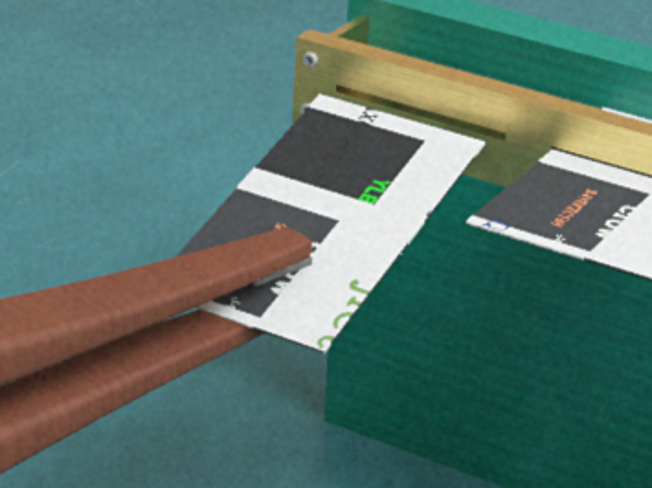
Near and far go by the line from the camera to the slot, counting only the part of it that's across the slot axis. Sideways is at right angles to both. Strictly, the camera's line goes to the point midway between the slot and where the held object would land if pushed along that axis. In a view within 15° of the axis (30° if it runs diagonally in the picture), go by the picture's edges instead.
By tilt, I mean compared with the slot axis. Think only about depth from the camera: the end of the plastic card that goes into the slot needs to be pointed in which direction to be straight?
Away from the camera
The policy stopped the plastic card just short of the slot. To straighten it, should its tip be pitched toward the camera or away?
Its tip should be pitched away from the camera.
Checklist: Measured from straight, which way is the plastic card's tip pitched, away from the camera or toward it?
The tip is pitched 13° toward the camera.
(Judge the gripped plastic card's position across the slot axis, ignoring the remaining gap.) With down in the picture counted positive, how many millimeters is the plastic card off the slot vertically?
-1.5 mm
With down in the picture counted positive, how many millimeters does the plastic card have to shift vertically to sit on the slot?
1.5 mm
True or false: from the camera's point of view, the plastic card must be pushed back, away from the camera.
False
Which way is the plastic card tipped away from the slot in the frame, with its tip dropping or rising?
rising
